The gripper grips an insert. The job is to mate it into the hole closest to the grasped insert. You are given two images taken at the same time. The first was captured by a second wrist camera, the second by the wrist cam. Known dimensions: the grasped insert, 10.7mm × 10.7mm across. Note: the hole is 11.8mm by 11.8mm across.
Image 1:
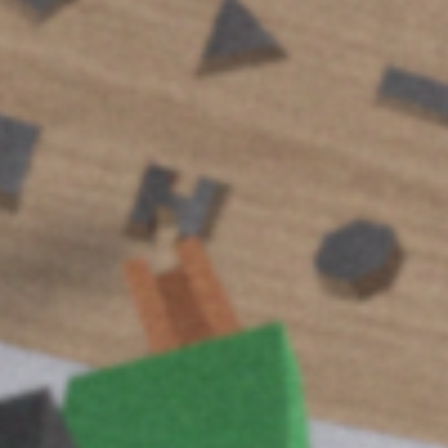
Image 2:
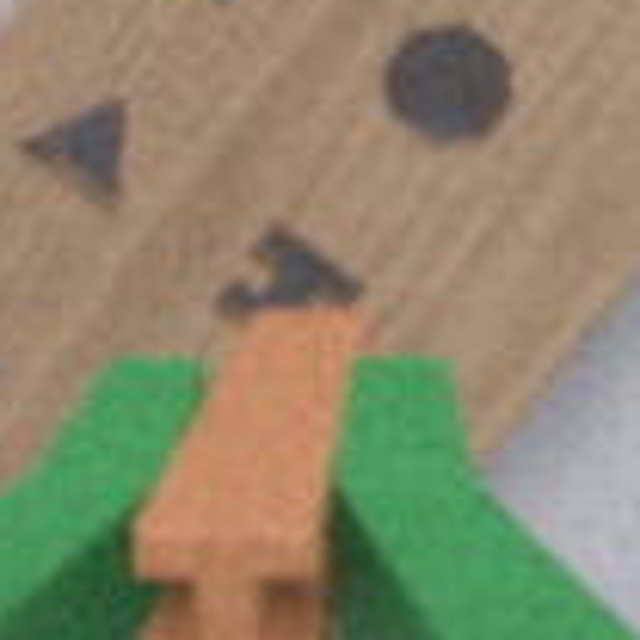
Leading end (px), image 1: [171, 281]
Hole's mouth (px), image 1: [175, 212]
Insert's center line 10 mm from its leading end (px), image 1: [185, 317]
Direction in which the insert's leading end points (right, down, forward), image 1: [-0.22, -0.26, 0.94]
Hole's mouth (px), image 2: [287, 301]
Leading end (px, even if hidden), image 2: [314, 362]
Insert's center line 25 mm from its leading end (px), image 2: [293, 422]
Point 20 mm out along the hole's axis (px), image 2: [264, 360]
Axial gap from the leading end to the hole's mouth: 11.8 mm
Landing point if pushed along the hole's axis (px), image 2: [325, 327]
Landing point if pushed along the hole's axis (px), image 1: [164, 242]
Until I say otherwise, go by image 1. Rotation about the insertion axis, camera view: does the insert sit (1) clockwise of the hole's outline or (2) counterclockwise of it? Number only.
2
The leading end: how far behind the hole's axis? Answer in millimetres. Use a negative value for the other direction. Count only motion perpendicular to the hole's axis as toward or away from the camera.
+4.3
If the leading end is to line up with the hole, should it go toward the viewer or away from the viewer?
Toward
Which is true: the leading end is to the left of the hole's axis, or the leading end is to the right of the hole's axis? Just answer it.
Left
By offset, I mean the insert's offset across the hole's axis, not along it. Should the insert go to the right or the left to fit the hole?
It should go to the right.
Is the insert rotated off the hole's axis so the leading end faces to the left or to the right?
Left
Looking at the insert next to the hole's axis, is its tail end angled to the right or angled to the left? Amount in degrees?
6° right
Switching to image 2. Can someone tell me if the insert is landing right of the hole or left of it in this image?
It's landing right of it.
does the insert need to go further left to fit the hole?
yes
